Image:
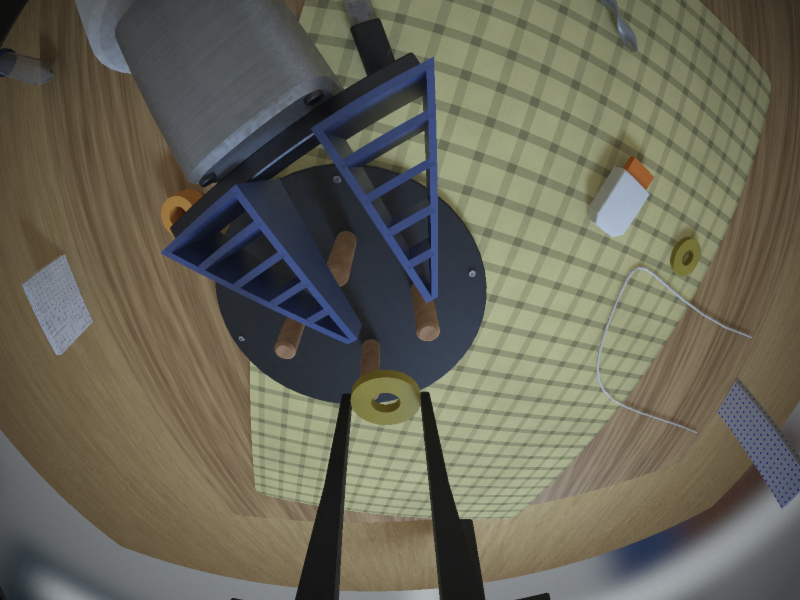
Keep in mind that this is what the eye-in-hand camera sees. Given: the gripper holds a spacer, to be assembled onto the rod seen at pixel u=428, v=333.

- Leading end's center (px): (385, 394)
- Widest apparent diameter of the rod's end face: 18 px
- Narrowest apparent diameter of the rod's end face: 14 px
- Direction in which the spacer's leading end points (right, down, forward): [-0.02, -0.50, 0.86]
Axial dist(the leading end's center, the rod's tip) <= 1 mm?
No
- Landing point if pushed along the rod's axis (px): (385, 359)
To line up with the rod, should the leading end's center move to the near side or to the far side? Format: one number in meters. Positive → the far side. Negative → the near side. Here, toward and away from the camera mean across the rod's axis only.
-0.0135
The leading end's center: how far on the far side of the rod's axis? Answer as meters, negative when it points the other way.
0.0135
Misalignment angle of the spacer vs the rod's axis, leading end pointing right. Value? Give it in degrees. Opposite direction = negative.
0.5
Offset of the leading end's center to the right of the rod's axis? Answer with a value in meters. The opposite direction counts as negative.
-0.0207
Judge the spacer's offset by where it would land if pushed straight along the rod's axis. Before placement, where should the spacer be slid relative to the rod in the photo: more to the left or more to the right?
It should be slid more to the right.
